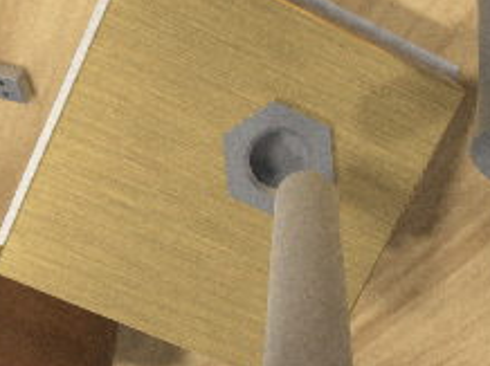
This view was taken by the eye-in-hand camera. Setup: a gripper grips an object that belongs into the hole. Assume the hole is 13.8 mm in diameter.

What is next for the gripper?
Tilt the object's tail end 4 degrees right, pivoting on its leading end. Move the object 4.0 mm left. Then slide it straight in.
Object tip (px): [306, 200]
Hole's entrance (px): [279, 161]
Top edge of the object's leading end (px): [305, 170]
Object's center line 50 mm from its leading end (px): [307, 286]
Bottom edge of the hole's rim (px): [280, 190]
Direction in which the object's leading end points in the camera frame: [-0.09, -0.36, 0.93]
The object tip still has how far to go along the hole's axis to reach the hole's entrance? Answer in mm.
Hard to tell when looking along the axis: roughly 28 to 58 mm. A side view would help.
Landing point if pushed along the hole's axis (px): [296, 162]
